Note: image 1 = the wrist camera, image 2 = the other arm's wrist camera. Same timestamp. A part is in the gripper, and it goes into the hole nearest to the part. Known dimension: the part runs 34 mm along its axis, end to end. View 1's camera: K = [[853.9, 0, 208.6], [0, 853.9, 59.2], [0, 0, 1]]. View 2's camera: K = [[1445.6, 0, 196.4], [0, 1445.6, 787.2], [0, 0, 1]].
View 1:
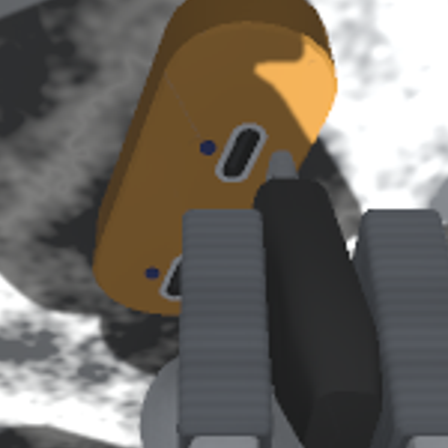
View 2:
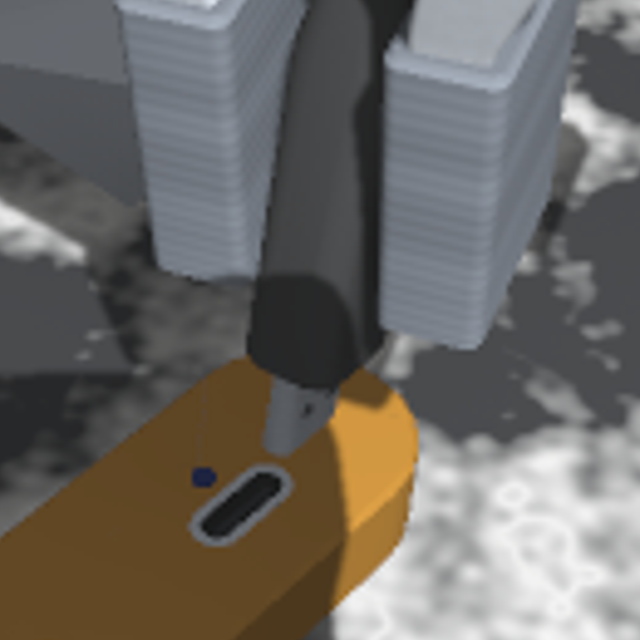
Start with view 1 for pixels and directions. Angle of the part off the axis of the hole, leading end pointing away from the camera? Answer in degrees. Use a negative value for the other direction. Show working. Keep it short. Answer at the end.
If it were straight, the part would be seen about 46° from end-on
It's seen about 35° from end-on
Its back end leans 46 - 35 = 11° toward the camera, so its leading end points away from the camera
Answer: 11
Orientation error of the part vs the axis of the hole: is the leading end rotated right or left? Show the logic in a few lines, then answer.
Leading end at [275, 180]
30 mm back along its center line: [330, 383]
If it were straight, that would be at [307, 432]
The difference has a component of 26.9 px right
At about 12.0 px/mm, that's 26.9 / 12.0 = 2.2 mm
Its back end leans asin(2.2 / 30) = 4° that way, so its leading end points left
Answer: Left
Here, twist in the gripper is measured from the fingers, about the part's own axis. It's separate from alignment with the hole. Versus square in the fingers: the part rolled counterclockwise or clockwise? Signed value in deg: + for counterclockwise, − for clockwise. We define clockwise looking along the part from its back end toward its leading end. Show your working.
Across its leading end, its midline runs from [265, 179] to [286, 181]
Square in the fingers, that would run from [264, 180] to [286, 179]
So it's rolled about 9° clockwise
Answer: -9
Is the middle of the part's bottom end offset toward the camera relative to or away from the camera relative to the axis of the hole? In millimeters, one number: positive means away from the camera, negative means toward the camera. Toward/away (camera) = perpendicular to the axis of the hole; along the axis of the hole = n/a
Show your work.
View 1: leading end at [275, 180], hole at [240, 153]
View 2: leading end at [298, 430], hole at [241, 504]
Let g be the gap along the axis, d the offset away from view 1's camera, and s the offset to the right in view 1
s ≈ 3.8 mm
In view 1 it looks 3.3 mm out along the axis: 0.69 g + 0.72 d - 0.02 s = 3.3
In view 2 it looks 5.5 mm out along the axis: 0.67 g - 0.71 d - 0.22 s = 5.5
Solving: g = 7.2 mm, d = -2.2 mm
Answer: -2.2
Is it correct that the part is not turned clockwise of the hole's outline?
Yes
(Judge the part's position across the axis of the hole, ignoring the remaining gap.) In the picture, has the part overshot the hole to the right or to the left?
It has overshot to the right.
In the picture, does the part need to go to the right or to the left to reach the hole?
It needs to go to the left.
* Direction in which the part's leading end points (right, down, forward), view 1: [-0.08, -0.43, 0.90]
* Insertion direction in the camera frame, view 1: [-0.03, -0.61, 0.79]
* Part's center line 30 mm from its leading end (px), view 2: [381, 15]
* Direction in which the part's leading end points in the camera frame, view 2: [-0.11, 0.65, 0.75]
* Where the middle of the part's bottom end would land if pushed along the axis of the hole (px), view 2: [295, 495]
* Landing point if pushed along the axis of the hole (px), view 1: [270, 137]
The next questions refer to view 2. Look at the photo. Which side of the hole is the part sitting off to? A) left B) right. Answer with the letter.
B
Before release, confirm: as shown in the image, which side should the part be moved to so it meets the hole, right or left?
Left
